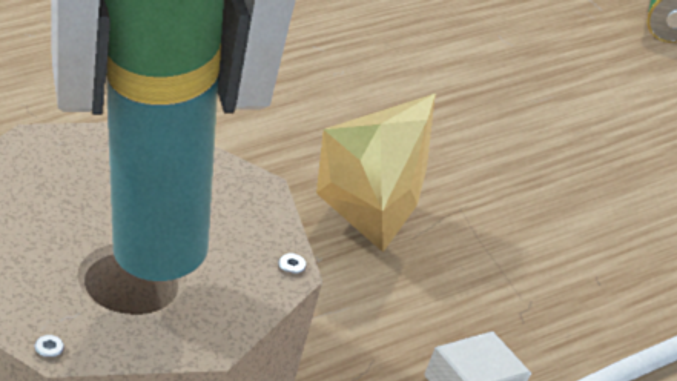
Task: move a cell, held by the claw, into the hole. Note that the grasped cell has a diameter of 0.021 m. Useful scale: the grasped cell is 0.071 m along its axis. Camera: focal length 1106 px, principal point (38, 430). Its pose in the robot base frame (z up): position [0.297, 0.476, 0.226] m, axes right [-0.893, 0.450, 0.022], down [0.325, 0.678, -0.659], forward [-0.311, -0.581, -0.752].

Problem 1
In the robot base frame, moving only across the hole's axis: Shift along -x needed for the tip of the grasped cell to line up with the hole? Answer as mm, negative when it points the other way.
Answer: -0.8
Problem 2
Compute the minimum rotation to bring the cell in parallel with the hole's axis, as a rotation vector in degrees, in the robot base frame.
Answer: [3, -8, 0]
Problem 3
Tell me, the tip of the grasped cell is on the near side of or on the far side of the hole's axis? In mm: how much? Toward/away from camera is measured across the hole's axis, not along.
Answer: Near side, 6.5 mm
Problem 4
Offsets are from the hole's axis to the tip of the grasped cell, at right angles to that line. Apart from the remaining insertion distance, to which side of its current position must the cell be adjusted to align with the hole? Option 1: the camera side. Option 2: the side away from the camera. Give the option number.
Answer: 2
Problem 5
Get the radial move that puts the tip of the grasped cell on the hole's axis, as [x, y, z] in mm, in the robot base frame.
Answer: [0.8, -8.5, 0.0]
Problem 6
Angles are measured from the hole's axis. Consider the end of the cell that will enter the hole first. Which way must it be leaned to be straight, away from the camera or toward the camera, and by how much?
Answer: Toward the camera, 7°
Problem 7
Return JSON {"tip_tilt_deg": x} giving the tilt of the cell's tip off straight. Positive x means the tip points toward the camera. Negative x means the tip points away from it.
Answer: {"tip_tilt_deg": -7}
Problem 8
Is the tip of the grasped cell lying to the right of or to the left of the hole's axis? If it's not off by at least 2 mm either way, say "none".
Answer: Right
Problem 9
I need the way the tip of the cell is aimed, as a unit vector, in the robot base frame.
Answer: [-0.14, -0.05, -0.99]
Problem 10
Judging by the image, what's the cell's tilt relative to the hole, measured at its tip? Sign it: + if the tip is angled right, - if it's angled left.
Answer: 5°
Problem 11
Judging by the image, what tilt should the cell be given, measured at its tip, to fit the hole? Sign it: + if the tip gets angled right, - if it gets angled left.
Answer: -5°
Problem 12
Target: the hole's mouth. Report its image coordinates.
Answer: (132, 277)
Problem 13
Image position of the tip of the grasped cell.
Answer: (160, 247)
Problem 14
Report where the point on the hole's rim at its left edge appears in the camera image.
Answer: (85, 272)
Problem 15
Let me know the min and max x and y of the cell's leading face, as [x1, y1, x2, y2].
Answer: [112, 213, 208, 282]
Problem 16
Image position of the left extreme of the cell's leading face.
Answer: (113, 244)
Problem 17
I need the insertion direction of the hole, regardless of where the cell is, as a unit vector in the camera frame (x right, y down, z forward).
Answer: [-0.02, 0.66, 0.75]
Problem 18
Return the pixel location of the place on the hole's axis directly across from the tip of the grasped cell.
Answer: (137, 225)
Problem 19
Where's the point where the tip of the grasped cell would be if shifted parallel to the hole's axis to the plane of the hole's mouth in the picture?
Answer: (153, 298)
